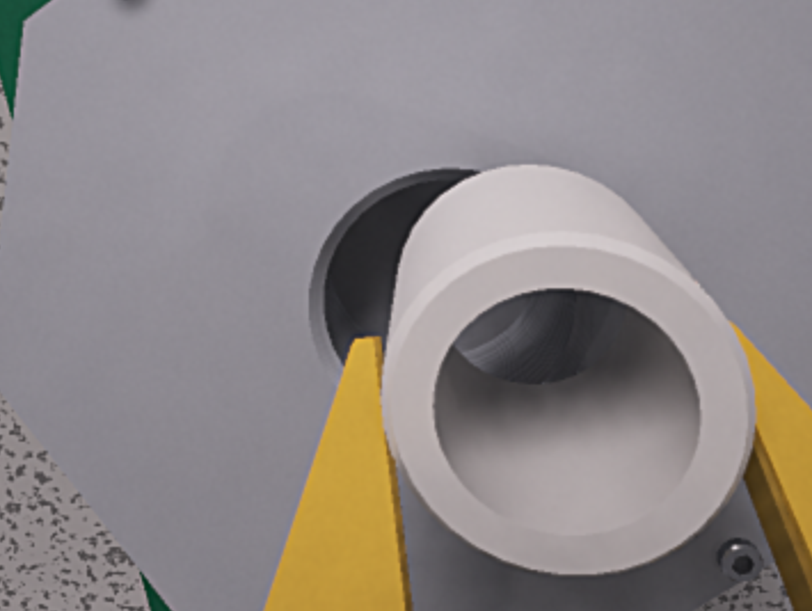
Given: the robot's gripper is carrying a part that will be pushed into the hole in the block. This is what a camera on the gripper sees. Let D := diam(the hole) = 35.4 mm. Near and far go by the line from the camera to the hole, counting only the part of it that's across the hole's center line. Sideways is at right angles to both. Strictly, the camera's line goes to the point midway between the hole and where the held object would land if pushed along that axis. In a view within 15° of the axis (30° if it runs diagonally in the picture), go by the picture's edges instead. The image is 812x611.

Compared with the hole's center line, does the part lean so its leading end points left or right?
right
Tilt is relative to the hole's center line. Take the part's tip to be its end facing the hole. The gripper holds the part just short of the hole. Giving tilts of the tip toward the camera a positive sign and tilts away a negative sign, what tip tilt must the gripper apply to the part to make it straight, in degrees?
+3°
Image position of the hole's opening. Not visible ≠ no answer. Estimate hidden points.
(450, 307)
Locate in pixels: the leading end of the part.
(529, 294)
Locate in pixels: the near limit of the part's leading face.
(478, 174)
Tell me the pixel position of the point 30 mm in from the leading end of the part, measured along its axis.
(562, 407)
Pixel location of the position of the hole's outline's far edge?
(499, 419)
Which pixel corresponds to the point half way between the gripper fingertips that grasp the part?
(538, 336)
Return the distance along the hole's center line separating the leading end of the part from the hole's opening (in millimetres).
5 mm
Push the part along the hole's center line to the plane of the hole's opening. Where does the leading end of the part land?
(521, 281)
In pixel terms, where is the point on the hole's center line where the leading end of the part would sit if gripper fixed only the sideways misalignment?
(454, 322)
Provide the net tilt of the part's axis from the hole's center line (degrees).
6°
